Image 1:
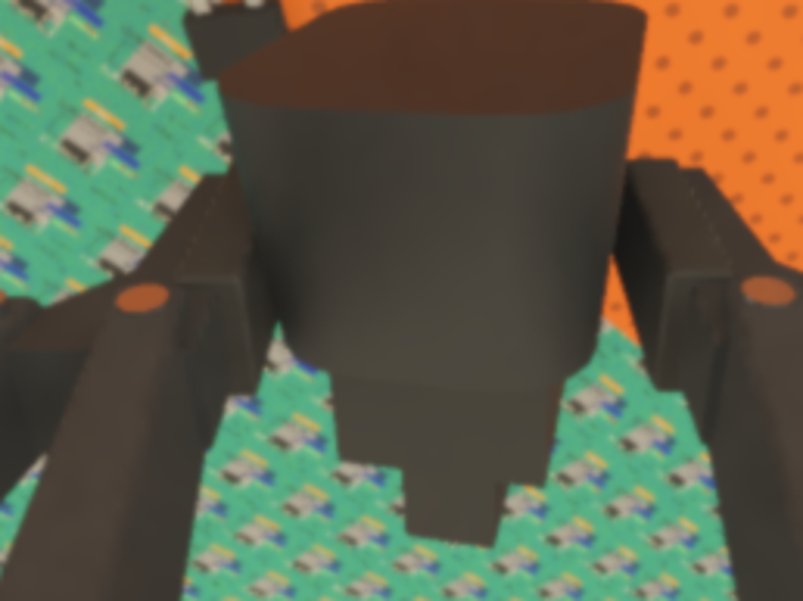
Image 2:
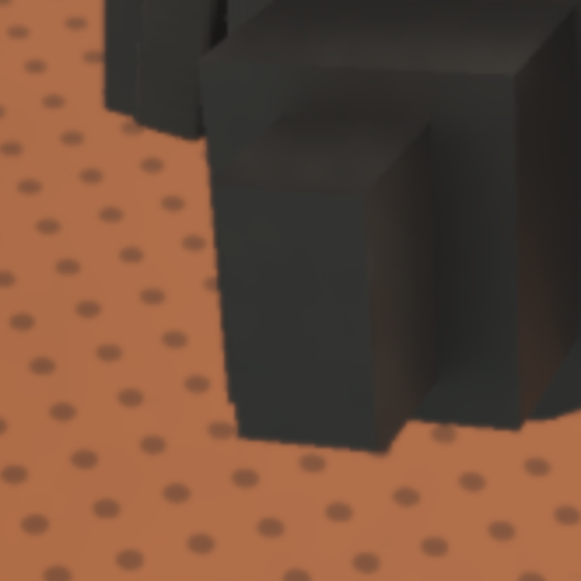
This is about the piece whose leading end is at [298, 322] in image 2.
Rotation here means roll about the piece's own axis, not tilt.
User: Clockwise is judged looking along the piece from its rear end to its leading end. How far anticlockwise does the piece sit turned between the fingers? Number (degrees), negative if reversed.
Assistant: -13
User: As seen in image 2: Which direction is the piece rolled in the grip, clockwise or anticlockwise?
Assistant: Anticlockwise
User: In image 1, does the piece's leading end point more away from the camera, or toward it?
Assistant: Away
